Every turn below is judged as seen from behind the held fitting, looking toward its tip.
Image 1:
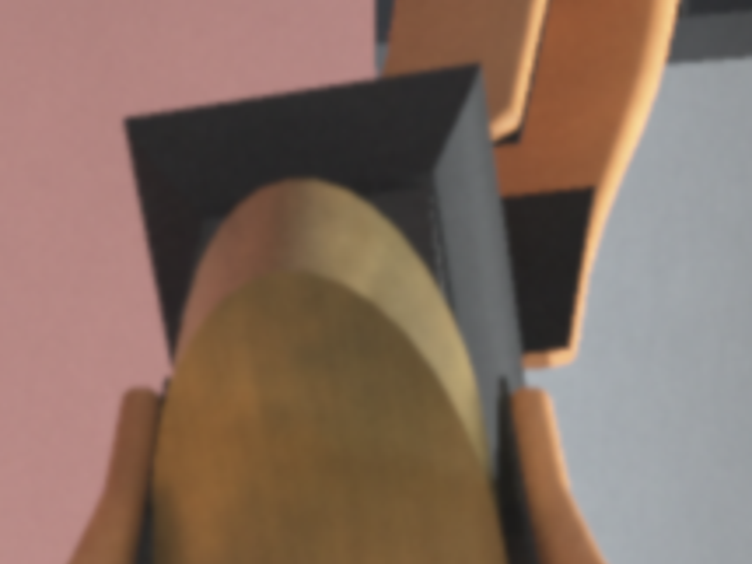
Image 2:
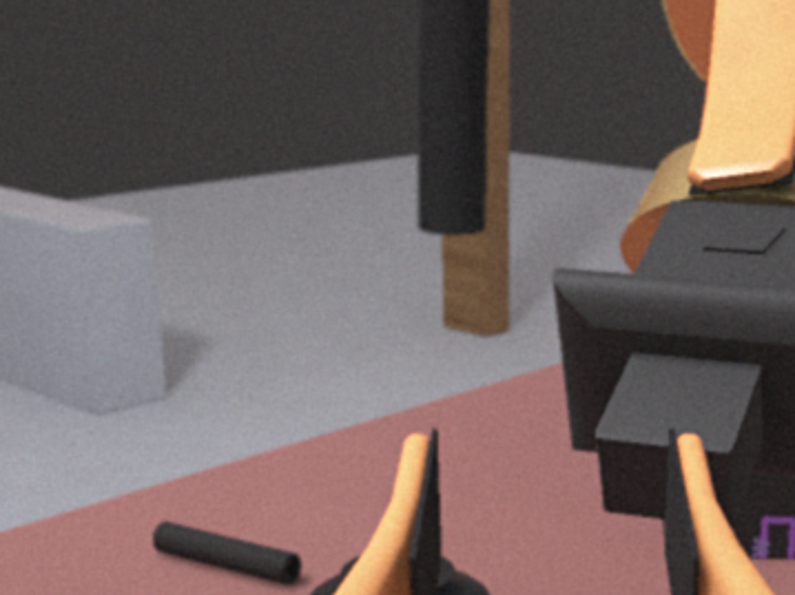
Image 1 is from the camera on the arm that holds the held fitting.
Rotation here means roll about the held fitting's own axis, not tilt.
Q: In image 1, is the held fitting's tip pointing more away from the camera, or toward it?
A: Away
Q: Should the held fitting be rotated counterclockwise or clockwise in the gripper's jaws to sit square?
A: Clockwise
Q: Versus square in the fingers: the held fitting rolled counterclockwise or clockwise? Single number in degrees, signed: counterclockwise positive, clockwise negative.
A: +9.1
